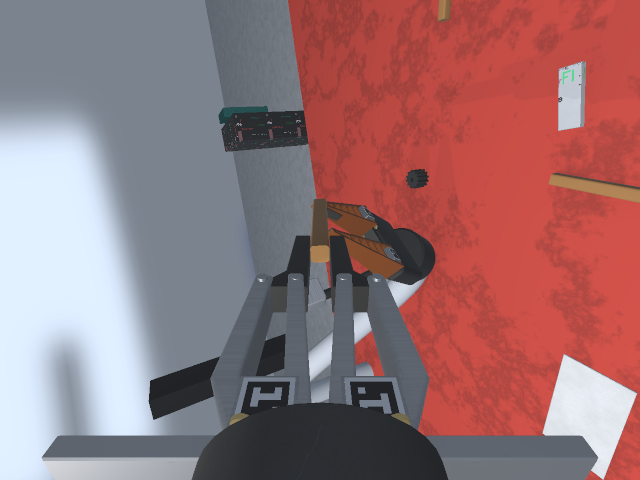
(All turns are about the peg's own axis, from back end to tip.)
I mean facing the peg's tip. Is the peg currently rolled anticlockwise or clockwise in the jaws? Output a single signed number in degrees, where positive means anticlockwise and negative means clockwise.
-3

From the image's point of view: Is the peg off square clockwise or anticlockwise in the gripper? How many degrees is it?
Anticlockwise, 3°
